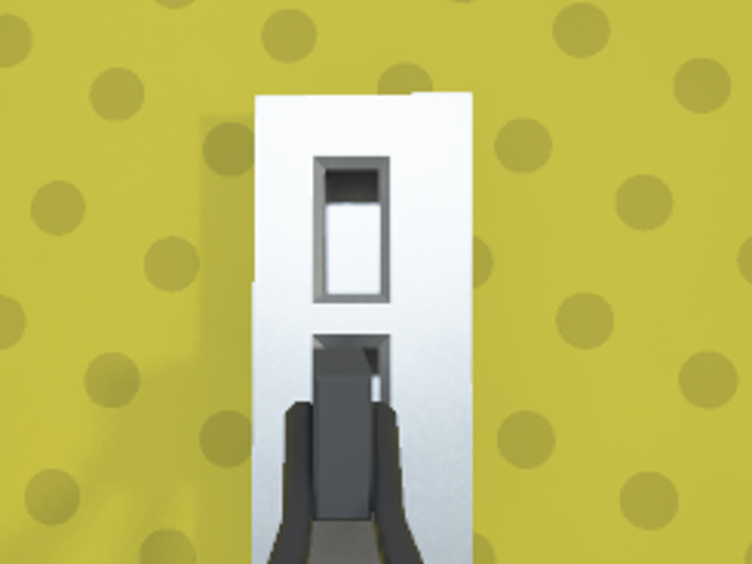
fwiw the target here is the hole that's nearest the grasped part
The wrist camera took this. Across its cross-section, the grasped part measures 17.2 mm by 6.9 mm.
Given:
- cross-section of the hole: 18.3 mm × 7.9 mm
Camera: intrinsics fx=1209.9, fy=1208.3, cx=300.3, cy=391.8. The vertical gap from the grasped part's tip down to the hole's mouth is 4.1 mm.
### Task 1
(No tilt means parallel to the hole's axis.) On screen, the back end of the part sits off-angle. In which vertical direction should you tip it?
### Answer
Up
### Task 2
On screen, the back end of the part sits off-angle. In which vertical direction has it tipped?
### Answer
Down
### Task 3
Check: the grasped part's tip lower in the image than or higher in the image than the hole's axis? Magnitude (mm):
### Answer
0 mm
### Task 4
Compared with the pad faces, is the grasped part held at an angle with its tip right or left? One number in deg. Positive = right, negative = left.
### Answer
0.0
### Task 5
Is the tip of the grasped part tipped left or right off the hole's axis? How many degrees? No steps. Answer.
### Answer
left, 3.6°
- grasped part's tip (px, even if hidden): (336, 408)
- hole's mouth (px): (351, 410)
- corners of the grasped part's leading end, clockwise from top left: (315, 350), (357, 350), (356, 464), (315, 464)
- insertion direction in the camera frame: [0.06, 0.08, 0.99]
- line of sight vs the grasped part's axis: 10.2°
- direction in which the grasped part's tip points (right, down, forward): [0.00, -0.16, 0.99]
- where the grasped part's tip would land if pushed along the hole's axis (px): (337, 410)
